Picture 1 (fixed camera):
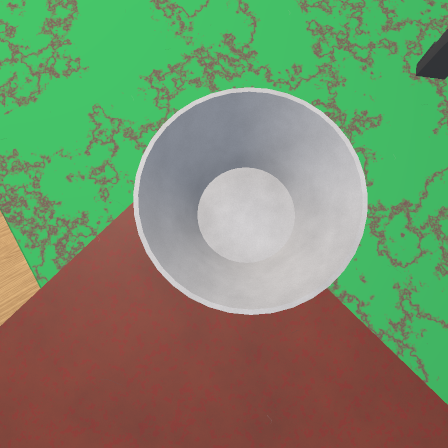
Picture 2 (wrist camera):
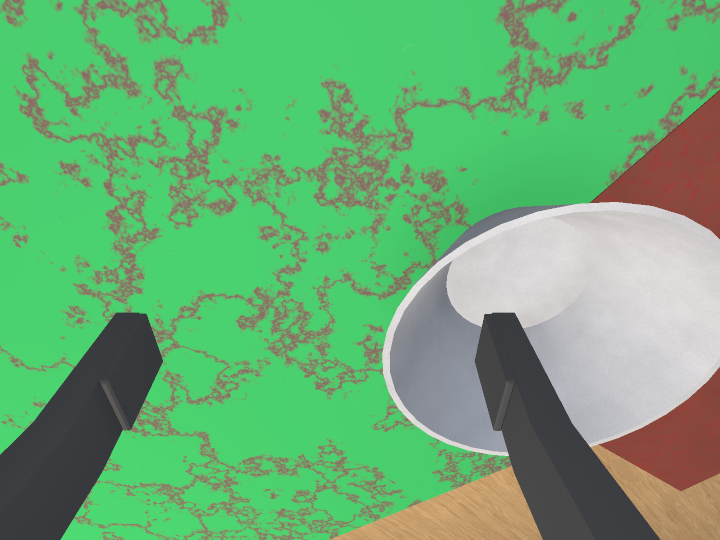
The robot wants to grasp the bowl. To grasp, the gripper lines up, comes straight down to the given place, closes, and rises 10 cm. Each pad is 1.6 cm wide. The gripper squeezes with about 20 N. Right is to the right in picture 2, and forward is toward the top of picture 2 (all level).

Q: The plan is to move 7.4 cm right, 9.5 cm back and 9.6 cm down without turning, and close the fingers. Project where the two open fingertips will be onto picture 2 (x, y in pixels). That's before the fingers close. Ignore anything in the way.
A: (409, 341) and (554, 341)

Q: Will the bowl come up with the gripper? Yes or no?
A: No

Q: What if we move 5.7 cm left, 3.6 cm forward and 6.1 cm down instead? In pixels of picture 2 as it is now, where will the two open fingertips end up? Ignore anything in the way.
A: (8, 104) and (264, 105)

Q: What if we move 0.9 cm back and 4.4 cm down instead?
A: (211, 262) and (446, 263)

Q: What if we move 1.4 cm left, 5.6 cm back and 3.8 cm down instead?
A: (194, 375) and (397, 375)

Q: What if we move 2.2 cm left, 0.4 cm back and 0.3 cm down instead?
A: (74, 340) and (382, 340)
